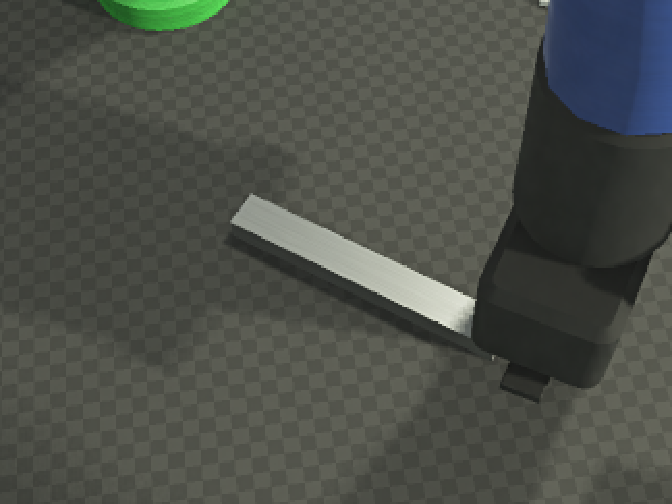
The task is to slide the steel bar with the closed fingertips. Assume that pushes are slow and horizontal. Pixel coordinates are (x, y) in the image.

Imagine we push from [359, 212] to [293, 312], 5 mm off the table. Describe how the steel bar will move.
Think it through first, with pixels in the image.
In the image, it goes mostly down.
The center of mass is at [367, 275].
The push's line passes left of the center of mass.
Pushing down, left of the center of mass, turns it counterclockwise.
Answer: It slides, and turns counterclockwise by about 35° (seen from above).
